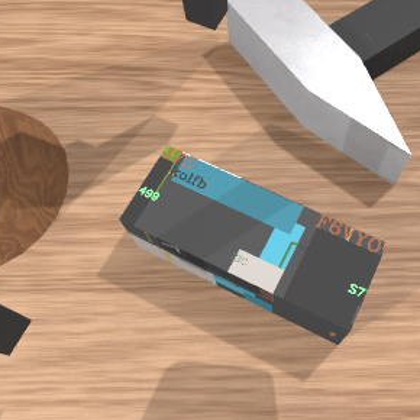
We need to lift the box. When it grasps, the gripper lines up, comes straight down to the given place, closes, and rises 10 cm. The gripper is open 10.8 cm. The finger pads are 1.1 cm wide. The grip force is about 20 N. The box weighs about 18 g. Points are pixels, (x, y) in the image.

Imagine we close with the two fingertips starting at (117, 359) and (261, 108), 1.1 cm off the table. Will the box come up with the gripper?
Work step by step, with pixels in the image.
Way in: clear.
The fingers overlap it by 1.7 cm from their tips.
Width at the pads: 3.1 cm
Once gripped, the pads press on it head-on.
Weight: about 18 g
Center of mass: (252, 245), 2.3 cm horizontally from the middle of where it's gripped
The pads can hold that.
Answer: Yes.
